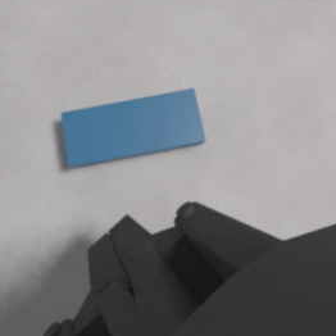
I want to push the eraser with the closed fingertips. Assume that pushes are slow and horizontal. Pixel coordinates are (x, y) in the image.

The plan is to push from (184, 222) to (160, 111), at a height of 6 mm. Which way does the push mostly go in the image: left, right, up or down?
up

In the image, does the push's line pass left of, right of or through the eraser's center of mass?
Right of it

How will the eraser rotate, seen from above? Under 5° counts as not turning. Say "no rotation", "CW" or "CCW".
CCW
